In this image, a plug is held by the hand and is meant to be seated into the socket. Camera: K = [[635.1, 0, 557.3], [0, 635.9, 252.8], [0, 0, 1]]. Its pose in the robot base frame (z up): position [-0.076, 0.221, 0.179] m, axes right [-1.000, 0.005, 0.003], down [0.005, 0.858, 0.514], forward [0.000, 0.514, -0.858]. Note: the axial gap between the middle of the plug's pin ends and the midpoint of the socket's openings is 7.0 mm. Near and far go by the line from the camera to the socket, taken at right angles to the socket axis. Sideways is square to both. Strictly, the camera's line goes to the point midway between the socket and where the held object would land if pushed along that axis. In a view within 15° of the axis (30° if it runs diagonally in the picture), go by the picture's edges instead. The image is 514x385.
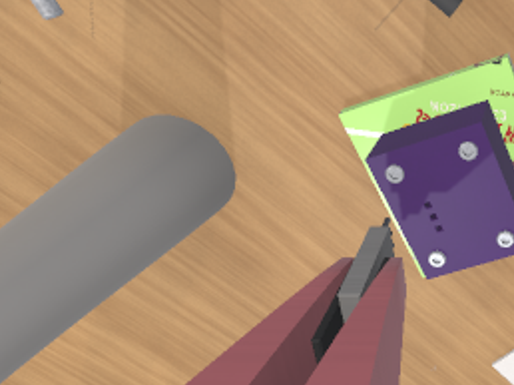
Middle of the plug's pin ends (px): [389, 232]
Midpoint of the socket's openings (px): [433, 217]
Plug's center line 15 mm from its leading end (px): [375, 265]
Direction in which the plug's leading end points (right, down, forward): [-0.01, -0.54, 0.84]
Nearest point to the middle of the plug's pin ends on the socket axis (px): [428, 230]
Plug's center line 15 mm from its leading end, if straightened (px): [375, 264]
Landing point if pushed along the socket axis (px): [396, 218]
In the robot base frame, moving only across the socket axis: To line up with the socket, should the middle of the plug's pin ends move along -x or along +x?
-x
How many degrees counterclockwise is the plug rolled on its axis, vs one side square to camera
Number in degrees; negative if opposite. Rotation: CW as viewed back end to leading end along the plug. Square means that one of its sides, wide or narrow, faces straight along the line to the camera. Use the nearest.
27
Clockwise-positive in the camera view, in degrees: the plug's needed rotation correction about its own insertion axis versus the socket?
-18°
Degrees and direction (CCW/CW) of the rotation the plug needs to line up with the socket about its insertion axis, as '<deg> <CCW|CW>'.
18 CCW
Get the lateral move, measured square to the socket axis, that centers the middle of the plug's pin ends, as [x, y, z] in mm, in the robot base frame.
[-9.6, -0.3, 0.0]
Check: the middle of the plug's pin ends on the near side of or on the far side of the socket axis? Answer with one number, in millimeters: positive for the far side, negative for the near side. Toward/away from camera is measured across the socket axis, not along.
4.4
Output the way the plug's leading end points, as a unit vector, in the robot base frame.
[0.01, -0.03, -1.00]
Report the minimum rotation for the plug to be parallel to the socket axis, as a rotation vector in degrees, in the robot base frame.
[1, 0, 0]
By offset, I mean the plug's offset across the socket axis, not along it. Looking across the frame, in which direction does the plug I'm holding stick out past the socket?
To the left.
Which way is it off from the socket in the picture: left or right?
Left
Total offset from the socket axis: 9.6 mm
